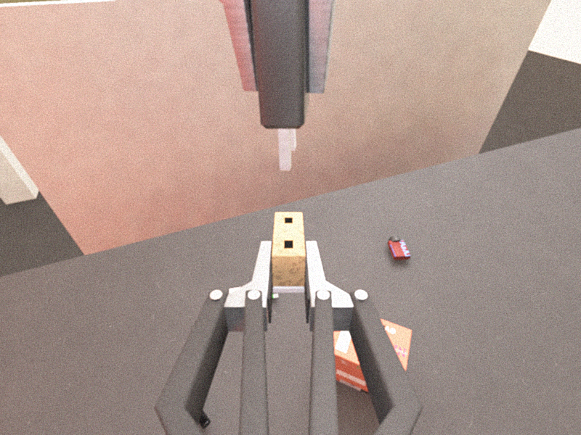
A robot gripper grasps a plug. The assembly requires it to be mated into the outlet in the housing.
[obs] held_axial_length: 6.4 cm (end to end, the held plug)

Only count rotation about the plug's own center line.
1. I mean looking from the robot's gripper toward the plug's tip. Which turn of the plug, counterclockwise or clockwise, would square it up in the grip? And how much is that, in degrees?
Clockwise, 5°
